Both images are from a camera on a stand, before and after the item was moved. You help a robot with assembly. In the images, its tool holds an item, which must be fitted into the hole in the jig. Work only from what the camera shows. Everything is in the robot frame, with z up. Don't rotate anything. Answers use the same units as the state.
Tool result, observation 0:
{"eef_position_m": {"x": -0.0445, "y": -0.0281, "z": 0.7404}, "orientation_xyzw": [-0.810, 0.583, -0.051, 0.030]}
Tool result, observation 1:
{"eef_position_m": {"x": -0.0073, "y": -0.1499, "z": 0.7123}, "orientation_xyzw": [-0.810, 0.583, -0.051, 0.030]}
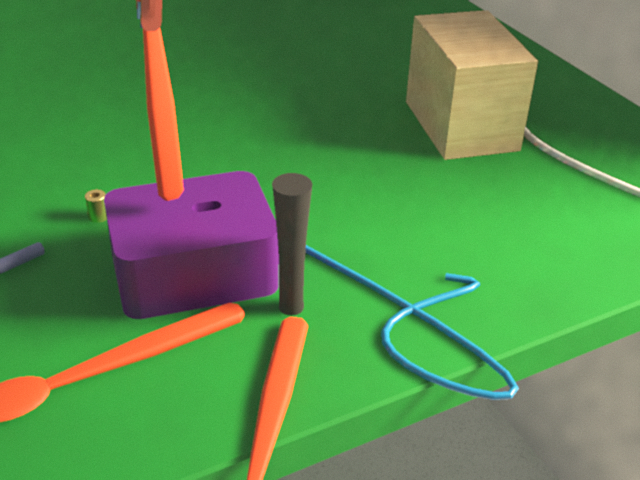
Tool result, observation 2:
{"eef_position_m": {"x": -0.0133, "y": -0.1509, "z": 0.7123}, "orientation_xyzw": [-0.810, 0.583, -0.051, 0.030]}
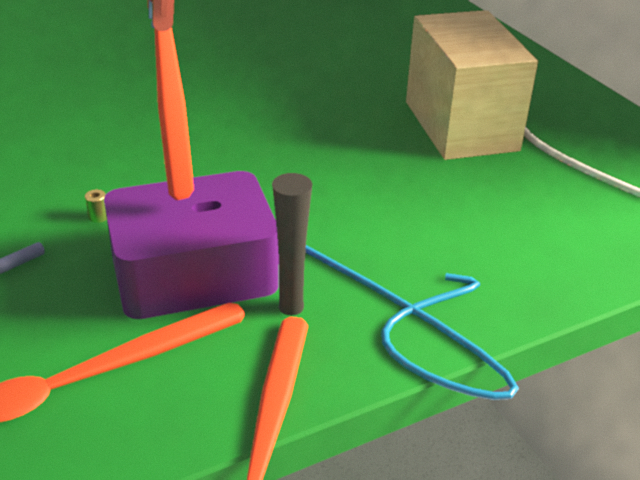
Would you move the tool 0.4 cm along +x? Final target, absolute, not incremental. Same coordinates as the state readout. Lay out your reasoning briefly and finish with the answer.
Now at {"x": -0.0133, "y": -0.1509, "z": 0.7123}
Move by {"x": 0.0040, "y": 0.0000, "z": 0.0000}
x: -0.0133 + 0.0040 = -0.0093
y: -0.1509 + 0.0000 = -0.1509
z: 0.7123 + 0.0000 = 0.7123
Answer: {"x": -0.0093, "y": -0.1509, "z": 0.7123}
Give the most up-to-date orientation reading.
[-0.810, 0.583, -0.051, 0.030]
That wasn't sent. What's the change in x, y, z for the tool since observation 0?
{"x": 0.0312, "y": -0.1228, "z": -0.0281}
